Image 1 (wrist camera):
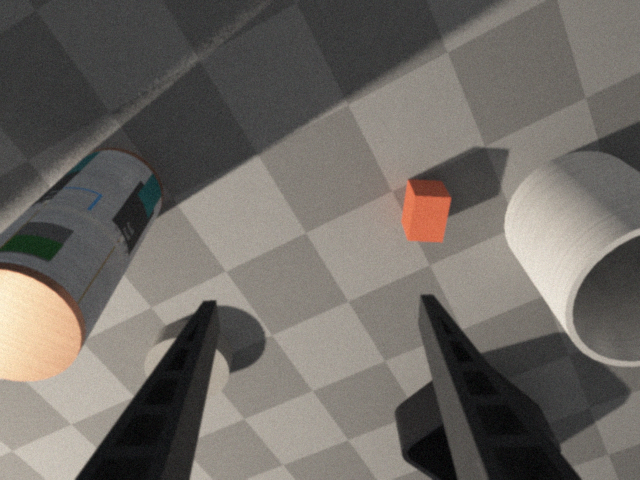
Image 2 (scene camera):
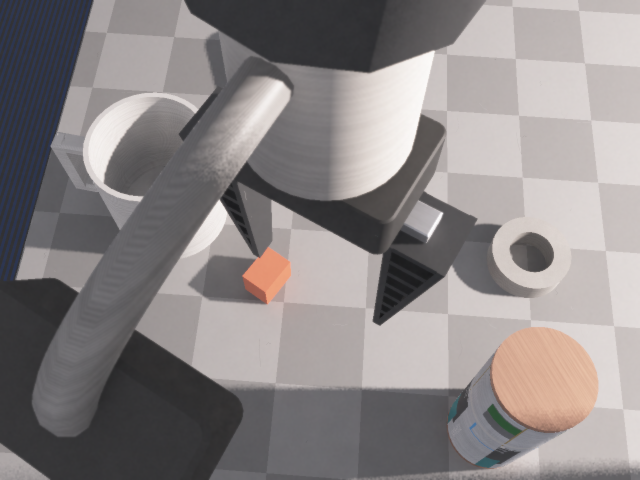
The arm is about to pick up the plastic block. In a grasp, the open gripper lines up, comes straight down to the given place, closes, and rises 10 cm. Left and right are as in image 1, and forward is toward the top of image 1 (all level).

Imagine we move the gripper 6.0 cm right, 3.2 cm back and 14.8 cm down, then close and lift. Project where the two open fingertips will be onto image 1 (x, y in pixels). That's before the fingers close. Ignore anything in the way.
(362, 208) and (471, 205)

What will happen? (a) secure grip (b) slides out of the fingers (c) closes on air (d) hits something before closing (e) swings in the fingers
a

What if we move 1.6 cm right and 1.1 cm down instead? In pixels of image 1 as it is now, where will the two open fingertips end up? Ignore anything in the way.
(270, 294) and (460, 289)

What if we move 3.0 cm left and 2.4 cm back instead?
(137, 374) and (326, 368)
